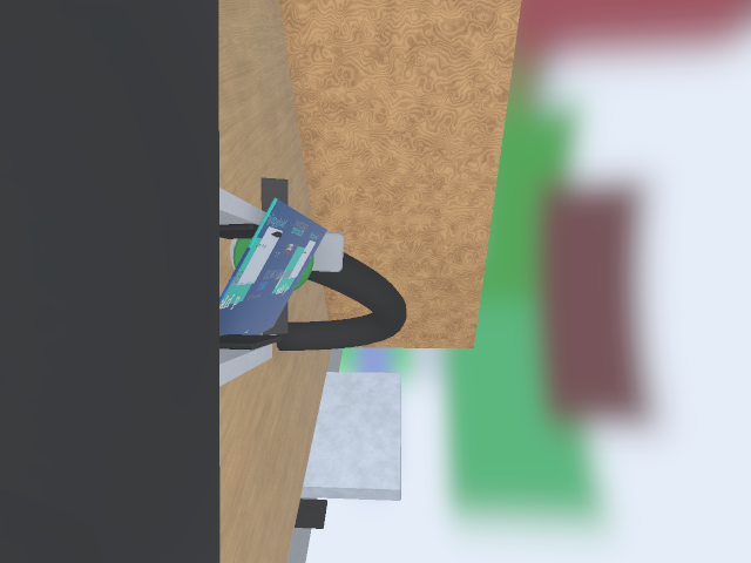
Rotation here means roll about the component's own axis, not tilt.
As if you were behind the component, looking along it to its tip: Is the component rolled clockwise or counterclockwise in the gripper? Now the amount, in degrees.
Clockwise, 30°
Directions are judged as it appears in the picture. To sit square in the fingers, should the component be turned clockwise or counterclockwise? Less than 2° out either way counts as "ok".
Counterclockwise
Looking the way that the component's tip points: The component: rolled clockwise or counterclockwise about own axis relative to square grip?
Clockwise
